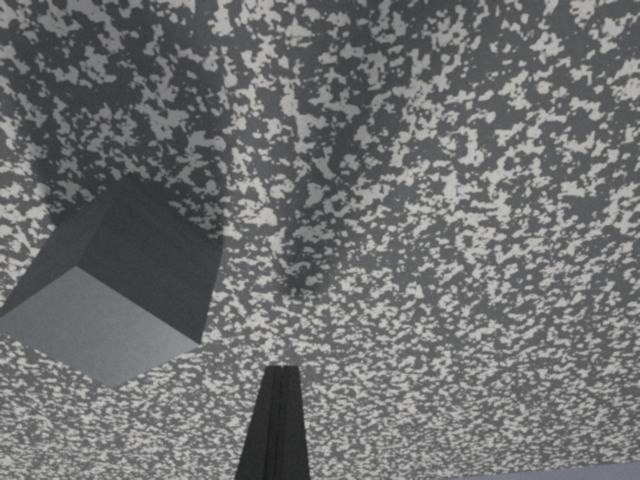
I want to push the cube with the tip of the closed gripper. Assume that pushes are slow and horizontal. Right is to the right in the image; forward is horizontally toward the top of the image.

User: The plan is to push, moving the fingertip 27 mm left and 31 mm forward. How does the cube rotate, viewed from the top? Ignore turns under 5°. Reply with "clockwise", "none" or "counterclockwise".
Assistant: none

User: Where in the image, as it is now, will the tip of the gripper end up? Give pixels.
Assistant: (163, 300)

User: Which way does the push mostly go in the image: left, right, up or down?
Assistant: left

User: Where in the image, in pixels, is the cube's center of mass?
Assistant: (120, 282)
